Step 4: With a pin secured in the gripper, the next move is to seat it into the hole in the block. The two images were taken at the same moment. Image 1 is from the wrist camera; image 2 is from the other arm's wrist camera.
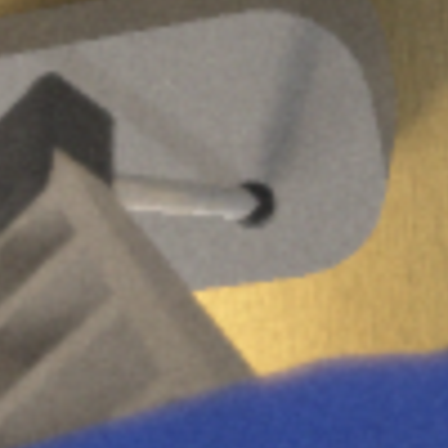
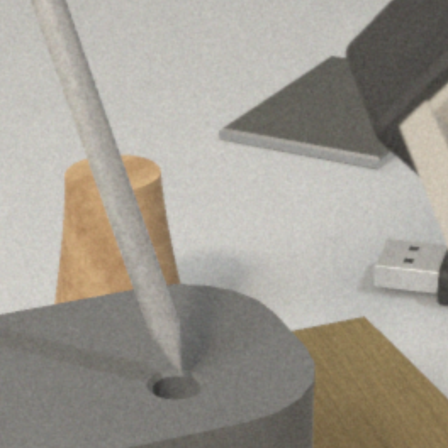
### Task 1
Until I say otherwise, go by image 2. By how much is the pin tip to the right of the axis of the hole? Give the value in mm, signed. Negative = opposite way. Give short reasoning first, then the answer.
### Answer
Tip at [180, 372], hole at [176, 384]
Gap along the axis ≈ 1.1 mm
Pushed straight in, it lands at [180, 381]
Its miss has a component of 4.3 px right
Scale that way ≈ 9.38 px/mm
Offset = 4.3 / 9.38 = 0.5 mm
=> 0.5

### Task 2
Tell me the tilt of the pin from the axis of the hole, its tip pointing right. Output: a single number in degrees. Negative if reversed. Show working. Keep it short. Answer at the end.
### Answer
Tip at [180, 372]
30 mm back along its center line: [84, 103]
If it were straight, that would be at [172, 104]
The difference has a component of 90.1 px left
At about 10.05 px/mm, that's 90.1 / 10.05 = 9.0 mm
Its rear end leans asin(9.0 / 30) = 17° that way, so its tip points right
=> 17

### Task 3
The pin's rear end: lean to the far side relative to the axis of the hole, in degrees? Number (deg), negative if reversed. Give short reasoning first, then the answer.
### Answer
If it were straight, the pin would be seen about 60° from end-on
It's seen about 79° from end-on
Its rear end leans 79 - 60 = 19° to the far side, so its tip points to the near side
=> 19
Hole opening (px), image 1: [253, 203]
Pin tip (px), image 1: [256, 203]
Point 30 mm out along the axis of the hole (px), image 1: [211, 303]
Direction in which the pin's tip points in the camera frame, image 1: [0.45, 0.11, 0.88]
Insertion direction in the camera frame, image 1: [0.21, -0.25, 0.94]
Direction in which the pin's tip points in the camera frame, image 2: [0.33, 0.92, 0.19]
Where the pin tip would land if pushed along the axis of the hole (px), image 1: [257, 200]
